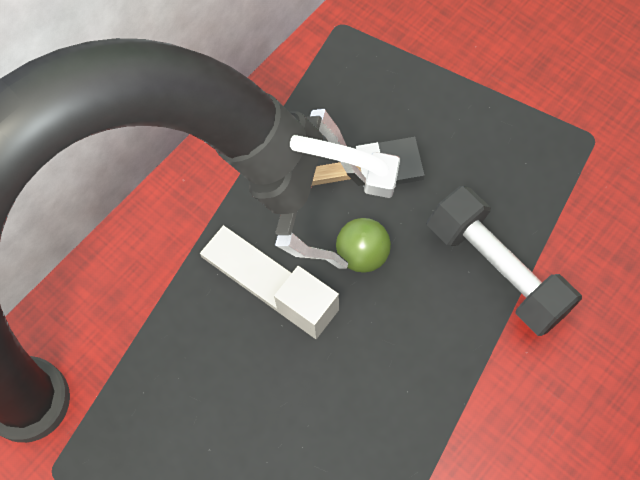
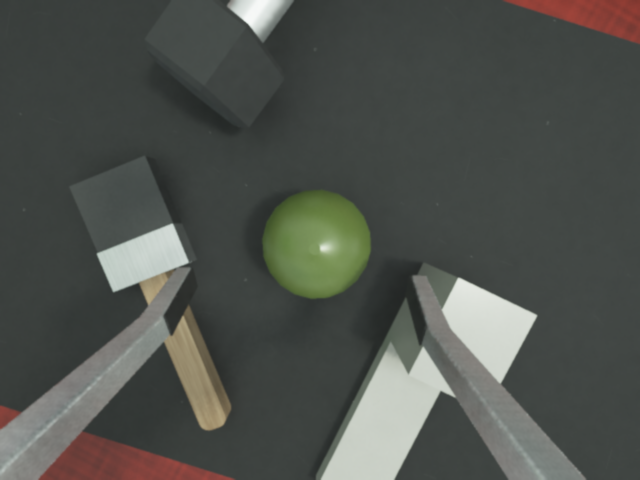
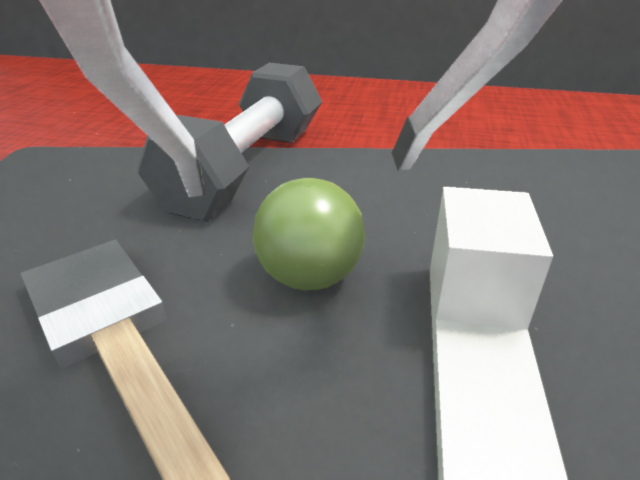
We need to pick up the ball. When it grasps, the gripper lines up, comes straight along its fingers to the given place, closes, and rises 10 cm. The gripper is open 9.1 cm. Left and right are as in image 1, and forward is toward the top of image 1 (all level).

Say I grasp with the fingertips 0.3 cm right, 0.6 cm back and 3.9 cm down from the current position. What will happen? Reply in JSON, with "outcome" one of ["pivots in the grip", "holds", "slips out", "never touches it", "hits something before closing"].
{"outcome": "holds"}
